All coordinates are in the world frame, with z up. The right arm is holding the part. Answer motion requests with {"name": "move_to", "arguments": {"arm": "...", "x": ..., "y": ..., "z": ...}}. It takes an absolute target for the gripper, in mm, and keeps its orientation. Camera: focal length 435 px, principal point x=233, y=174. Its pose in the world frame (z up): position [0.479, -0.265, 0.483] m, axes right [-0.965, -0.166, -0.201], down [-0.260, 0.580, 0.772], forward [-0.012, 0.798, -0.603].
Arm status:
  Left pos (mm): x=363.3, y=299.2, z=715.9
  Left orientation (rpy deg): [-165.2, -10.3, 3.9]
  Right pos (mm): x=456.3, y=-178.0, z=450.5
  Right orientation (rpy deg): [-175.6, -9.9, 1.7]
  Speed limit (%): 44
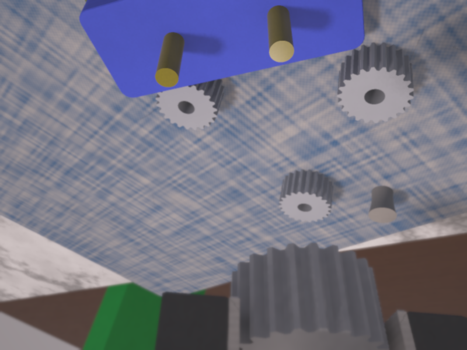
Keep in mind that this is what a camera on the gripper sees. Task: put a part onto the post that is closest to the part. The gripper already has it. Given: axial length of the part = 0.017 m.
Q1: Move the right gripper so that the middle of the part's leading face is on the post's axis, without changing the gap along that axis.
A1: {"name": "move_to", "arguments": {"arm": "right", "x": 457.5, "y": -182.5, "z": 450.3}}
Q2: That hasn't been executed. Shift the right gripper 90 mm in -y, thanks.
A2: {"name": "move_to", "arguments": {"arm": "right", "x": 456.3, "y": -268.0, "z": 450.5}}
